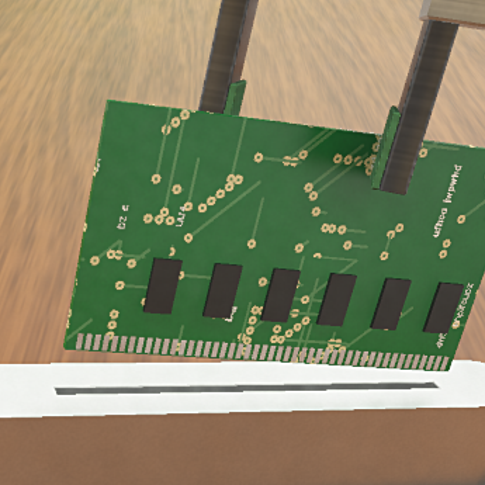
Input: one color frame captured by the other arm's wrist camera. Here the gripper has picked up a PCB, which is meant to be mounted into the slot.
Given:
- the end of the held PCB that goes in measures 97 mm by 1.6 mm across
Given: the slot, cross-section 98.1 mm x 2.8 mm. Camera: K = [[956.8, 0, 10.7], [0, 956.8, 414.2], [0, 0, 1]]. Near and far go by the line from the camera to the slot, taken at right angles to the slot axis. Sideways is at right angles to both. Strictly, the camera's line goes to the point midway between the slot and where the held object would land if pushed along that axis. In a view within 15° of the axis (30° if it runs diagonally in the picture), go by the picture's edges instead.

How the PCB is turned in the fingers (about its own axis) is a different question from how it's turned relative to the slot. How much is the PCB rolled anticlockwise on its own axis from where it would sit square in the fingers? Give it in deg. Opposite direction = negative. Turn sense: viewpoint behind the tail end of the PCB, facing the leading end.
31.0
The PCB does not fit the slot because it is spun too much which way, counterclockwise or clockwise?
clockwise
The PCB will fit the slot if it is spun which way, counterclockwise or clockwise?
counterclockwise
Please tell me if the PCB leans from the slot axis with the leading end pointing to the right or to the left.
Right
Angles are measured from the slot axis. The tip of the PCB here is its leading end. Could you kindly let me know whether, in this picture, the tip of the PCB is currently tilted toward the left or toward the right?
The tip is tilted toward the right.
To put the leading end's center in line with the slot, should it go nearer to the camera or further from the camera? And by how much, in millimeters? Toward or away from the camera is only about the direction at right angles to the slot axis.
0 mm
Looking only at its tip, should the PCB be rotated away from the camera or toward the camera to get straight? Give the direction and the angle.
Away from the camera, 9.7°
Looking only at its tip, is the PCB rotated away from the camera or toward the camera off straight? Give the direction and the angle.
Toward the camera, 9.7°
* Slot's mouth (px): (256, 387)
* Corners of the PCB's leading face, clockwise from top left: (73, 347), (435, 369), (439, 372), (75, 350)
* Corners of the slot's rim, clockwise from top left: (60, 387), (428, 381), (435, 388), (63, 394)
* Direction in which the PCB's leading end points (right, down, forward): [-0.14, 0.90, 0.41]
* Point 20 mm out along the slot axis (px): (281, 312)
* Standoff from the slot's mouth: 7 mm
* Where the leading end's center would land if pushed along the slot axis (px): (256, 387)
